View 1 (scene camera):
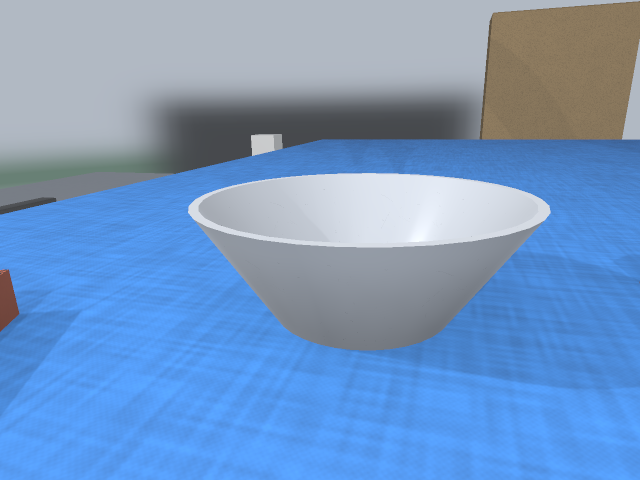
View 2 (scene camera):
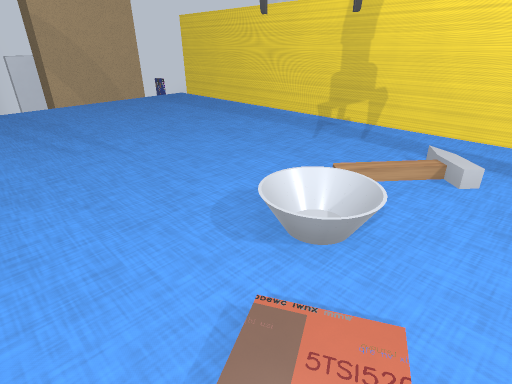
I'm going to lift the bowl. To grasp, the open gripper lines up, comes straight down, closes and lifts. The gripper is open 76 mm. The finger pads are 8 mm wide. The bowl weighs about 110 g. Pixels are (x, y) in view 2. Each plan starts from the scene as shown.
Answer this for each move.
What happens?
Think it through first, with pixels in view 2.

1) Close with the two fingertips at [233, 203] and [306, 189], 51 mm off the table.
Way in: clear.
Between the pads: nothing. They close 5 mm short of it.
Answer: The fingers miss it, and close on air.

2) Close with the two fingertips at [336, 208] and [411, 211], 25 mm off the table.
Way in: clear.
The fingers overlap it by 21 mm from their tips.
Width at the pads: 18 mm
Once gripped, the pads press on it about 20° from head-on.
Weight: about 110 g
Center of mass: [318, 210], 57 mm horizontally from the middle of where it's gripped
That's more twist than the pads can resist.
Answer: It swings in the fingers, since they grip too far from its center of mass.
